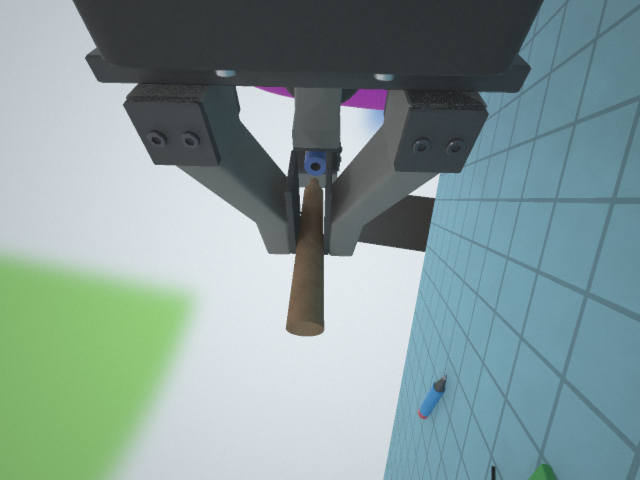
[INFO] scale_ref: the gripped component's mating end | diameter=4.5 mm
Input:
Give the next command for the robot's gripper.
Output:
It's lined up and straight, so push it straight in.
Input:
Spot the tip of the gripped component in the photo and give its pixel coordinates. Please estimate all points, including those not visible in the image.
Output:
(314, 181)
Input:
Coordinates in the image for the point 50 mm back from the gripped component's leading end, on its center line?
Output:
(308, 272)
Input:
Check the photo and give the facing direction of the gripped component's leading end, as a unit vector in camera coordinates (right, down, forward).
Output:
[0.03, -0.78, 0.62]
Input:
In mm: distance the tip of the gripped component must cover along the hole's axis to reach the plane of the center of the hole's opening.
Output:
11.0 mm
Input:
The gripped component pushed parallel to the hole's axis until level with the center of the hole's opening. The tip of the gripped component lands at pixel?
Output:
(315, 166)
